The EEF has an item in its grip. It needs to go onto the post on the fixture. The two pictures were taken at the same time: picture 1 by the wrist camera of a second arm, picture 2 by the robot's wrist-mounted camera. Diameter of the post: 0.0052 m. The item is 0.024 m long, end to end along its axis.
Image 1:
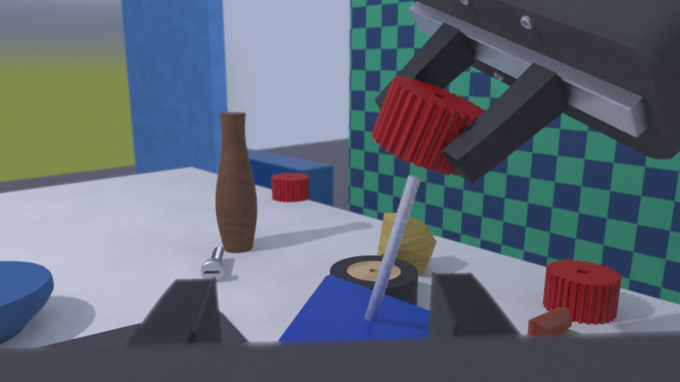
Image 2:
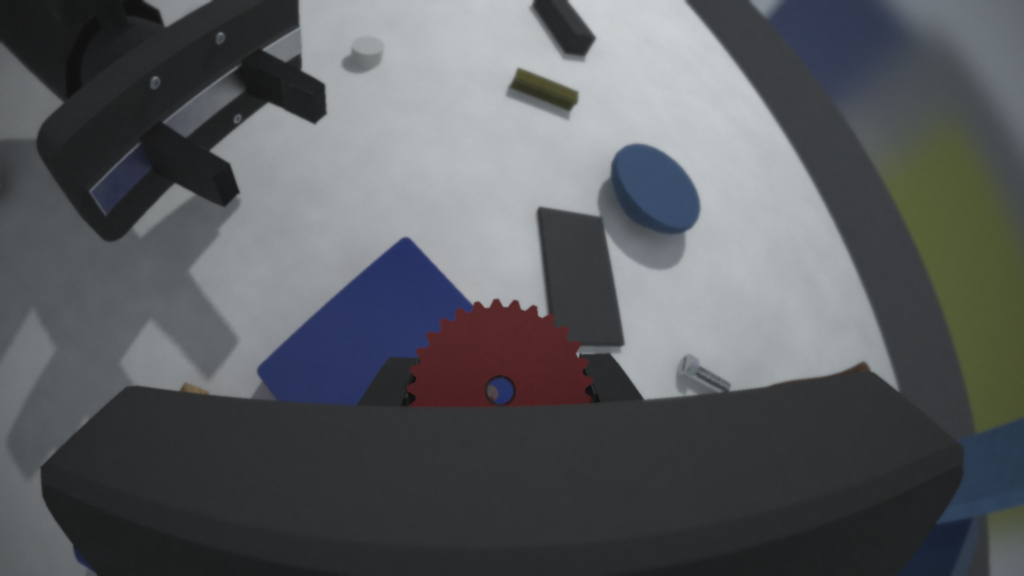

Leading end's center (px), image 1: [418, 151]
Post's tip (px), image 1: [414, 177]
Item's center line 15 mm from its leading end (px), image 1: [433, 117]
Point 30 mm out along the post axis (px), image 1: [437, 105]
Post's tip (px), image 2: [489, 393]
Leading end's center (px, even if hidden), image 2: [500, 390]
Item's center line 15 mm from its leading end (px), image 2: [500, 390]
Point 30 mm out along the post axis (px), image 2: [503, 392]
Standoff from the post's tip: 10.4 mm
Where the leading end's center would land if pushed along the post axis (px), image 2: [495, 391]
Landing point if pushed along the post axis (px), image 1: [410, 175]
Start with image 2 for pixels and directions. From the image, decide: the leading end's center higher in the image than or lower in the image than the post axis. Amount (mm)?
0.7 mm higher
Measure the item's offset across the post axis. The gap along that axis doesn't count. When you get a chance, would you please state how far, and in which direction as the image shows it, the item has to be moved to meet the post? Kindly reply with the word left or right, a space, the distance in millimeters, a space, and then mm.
left 1.8 mm
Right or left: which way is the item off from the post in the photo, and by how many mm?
Right, 1.8 mm
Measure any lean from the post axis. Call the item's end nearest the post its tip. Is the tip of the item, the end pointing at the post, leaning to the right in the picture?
Yes
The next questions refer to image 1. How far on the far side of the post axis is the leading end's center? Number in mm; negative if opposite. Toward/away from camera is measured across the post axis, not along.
0.9
